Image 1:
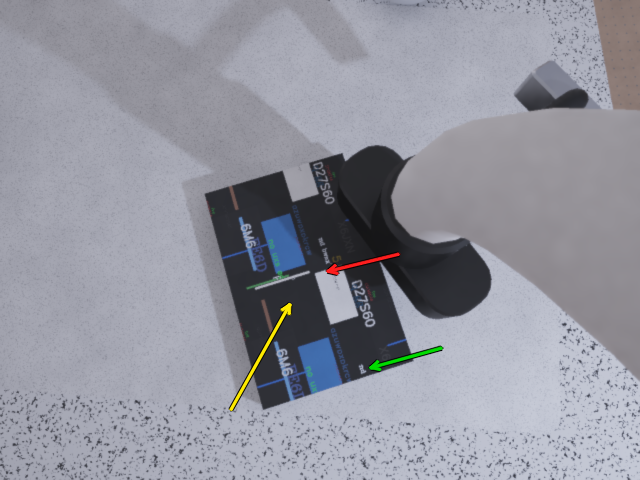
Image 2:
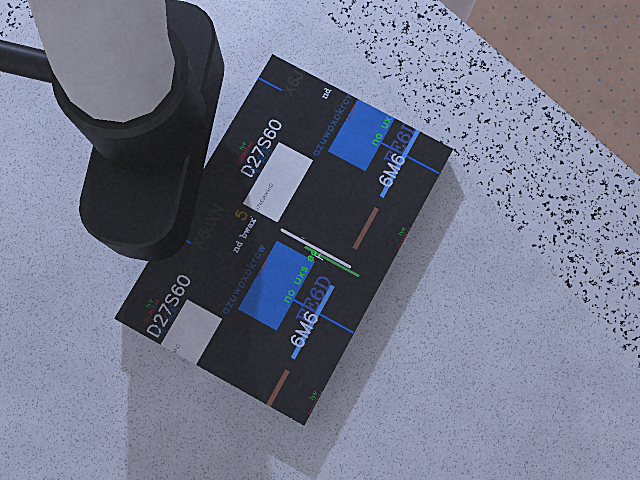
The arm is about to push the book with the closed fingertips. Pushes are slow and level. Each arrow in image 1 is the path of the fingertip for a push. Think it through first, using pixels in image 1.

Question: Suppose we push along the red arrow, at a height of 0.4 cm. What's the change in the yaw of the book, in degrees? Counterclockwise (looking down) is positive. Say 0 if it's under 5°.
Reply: Center of mass: [305, 275]
Path: [398, 254] to [328, 271]
The line of the push goes through the center of mass.
That leaves almost no lever to turn it.
Answer: 0
